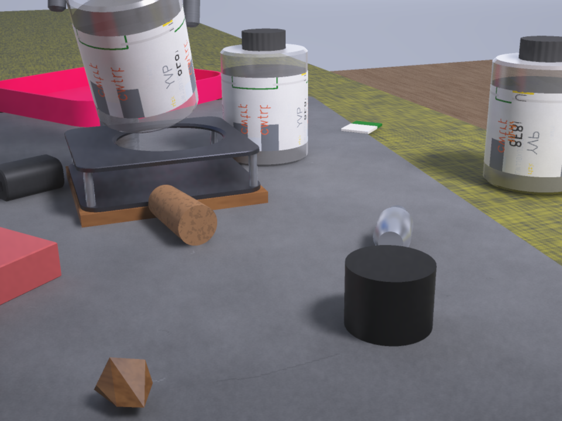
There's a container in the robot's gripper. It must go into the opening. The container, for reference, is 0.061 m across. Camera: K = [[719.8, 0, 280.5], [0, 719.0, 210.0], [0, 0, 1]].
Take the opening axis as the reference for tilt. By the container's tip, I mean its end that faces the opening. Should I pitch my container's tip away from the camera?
No.
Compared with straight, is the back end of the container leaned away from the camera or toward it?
Toward the camera
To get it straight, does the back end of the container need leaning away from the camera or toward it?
Away from the camera
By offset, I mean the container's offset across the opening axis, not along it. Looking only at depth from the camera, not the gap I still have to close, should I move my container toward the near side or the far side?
Toward the far side.
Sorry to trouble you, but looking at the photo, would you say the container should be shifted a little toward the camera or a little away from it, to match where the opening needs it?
away
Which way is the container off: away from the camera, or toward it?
toward
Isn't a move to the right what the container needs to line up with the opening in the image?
Yes
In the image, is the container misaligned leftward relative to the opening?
Yes
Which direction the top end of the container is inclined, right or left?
It is inclined to the left.
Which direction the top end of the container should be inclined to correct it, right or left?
It should be inclined to the right.
